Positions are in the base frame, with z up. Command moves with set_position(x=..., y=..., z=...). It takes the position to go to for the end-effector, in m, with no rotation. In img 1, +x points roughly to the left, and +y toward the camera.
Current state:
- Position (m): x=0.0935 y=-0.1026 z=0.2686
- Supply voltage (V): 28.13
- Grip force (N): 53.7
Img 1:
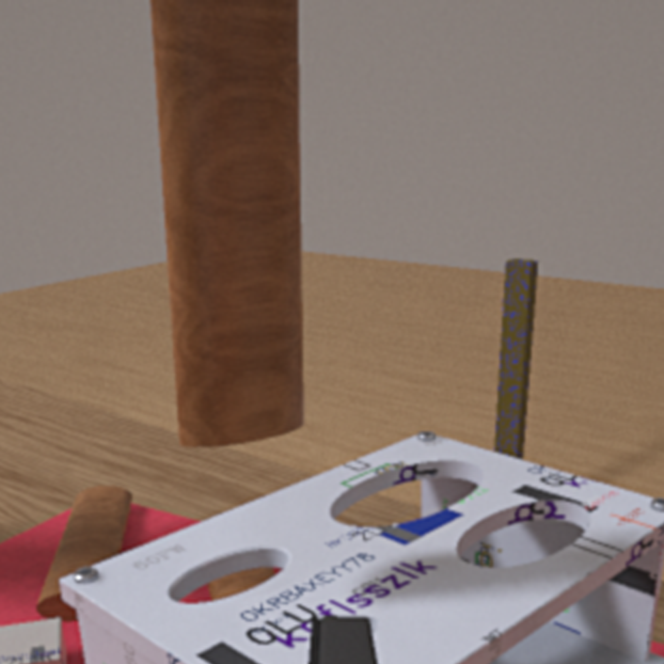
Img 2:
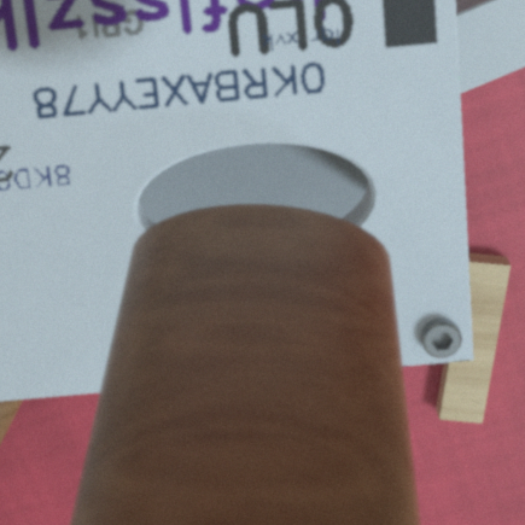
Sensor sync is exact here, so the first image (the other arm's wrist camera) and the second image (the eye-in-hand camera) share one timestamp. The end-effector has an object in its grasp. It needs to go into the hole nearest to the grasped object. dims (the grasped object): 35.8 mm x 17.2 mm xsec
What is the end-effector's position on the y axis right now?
-0.1026
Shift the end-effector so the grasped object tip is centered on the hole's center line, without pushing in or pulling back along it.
set_position(x=0.1004, y=-0.1099, z=0.2686)
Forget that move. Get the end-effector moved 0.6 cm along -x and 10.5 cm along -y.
set_position(x=0.0875, y=-0.2076, z=0.2686)
